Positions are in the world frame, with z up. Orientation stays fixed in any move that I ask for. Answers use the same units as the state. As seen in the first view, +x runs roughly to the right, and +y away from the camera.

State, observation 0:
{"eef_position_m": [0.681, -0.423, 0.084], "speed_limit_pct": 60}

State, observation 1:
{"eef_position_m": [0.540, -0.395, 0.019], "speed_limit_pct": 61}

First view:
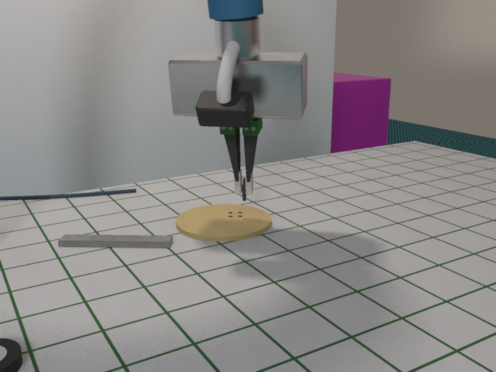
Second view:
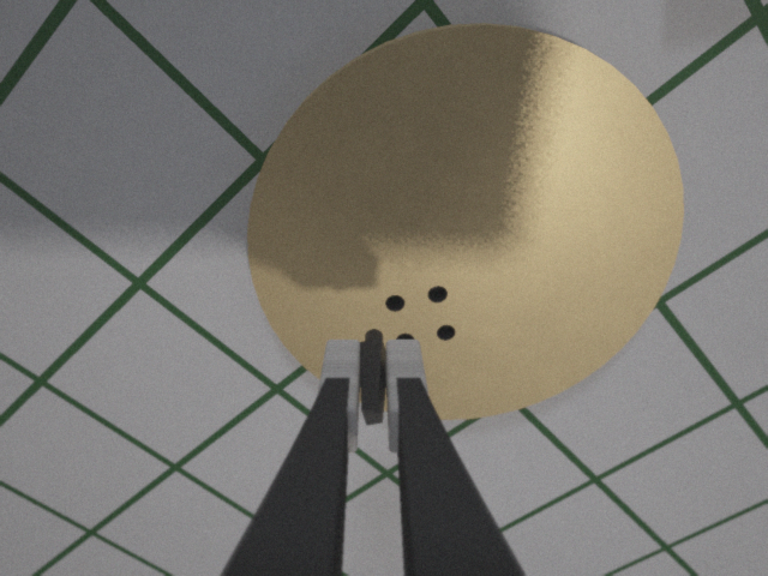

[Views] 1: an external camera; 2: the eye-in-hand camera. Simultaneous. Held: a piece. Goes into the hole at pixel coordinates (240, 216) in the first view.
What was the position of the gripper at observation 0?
[0.681, -0.423, 0.084]
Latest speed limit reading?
61%
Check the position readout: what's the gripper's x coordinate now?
0.540 m
